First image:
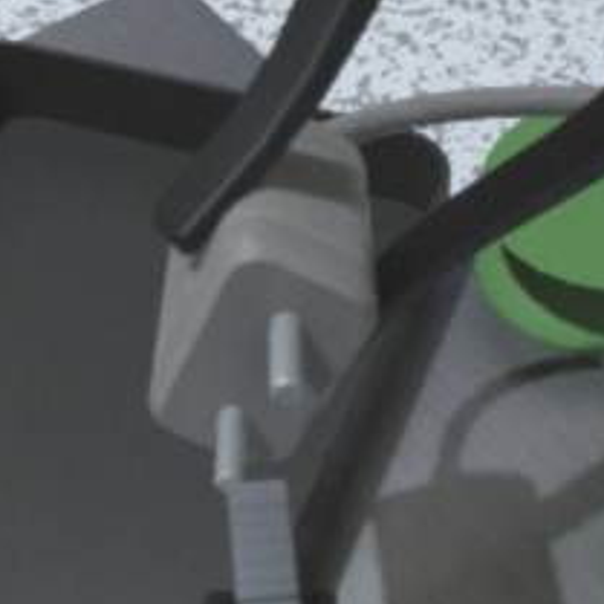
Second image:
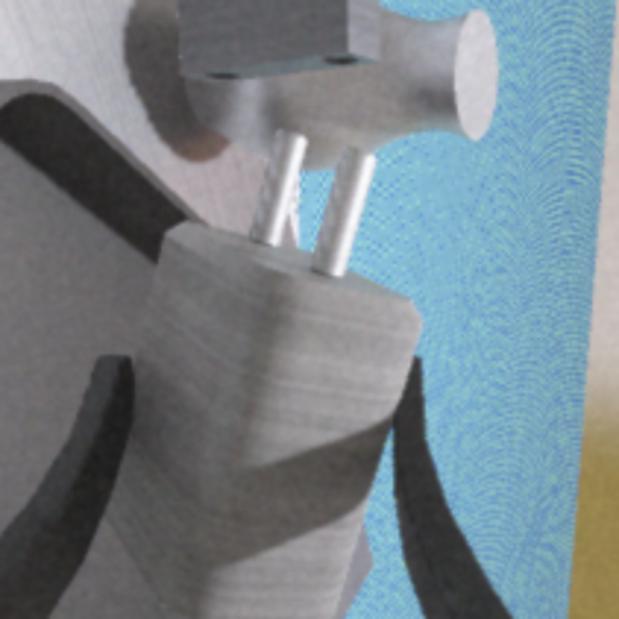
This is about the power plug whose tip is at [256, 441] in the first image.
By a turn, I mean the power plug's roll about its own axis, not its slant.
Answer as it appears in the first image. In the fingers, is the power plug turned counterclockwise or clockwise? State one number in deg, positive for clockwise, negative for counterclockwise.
-31
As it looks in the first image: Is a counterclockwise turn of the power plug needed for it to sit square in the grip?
No
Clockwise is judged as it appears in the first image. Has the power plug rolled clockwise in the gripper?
No
